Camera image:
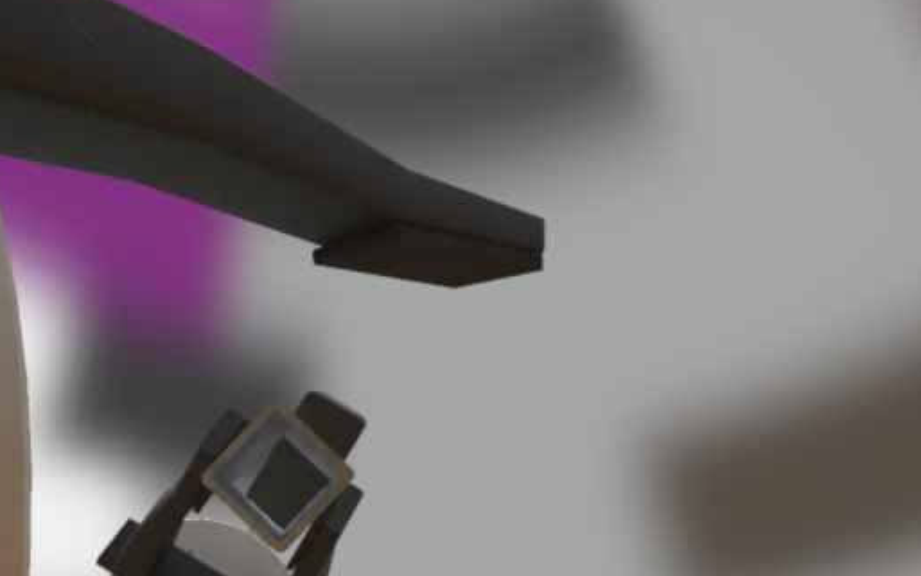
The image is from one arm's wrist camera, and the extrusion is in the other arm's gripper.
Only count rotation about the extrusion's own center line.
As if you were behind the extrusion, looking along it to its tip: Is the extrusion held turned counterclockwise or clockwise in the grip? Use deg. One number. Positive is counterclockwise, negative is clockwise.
+11
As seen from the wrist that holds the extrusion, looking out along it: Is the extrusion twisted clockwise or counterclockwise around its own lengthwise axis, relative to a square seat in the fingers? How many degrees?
counterclockwise, 11 degrees
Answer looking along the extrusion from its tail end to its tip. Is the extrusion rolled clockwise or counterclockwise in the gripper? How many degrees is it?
counterclockwise, 11 degrees
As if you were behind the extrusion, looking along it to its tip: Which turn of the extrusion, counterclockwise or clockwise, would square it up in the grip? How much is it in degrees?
clockwise, 11 degrees
